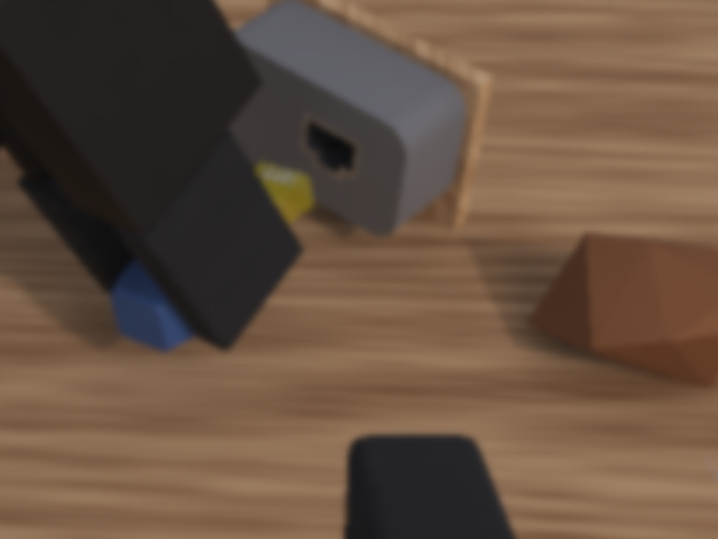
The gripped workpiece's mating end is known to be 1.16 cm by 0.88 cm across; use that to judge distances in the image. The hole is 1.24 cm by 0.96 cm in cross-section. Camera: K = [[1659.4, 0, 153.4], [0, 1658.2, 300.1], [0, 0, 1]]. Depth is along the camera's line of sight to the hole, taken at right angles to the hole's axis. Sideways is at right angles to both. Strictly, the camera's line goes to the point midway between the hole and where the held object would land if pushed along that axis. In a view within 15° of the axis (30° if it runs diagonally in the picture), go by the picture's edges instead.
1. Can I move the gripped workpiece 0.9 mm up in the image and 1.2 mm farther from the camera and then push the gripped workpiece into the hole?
No. That move goes the wrong way. Tilt the gripped workpiece's back end 6° up in the image, pivoting on its tip. Turn it 13° clockwise, as seen from its back end. Shift the gripped workpiece 0.9 mm up in the image and 1.2 mm closer to the camera. Then push it straight in.
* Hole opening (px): (330, 146)
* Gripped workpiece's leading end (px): (288, 182)
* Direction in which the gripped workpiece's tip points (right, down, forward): [0.62, -0.58, 0.53]
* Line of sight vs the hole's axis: 50°

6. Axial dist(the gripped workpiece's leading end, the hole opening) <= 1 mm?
No
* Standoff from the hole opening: 13.1 mm
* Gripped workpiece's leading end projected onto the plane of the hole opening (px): (329, 151)
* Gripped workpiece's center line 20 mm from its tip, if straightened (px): (222, 230)
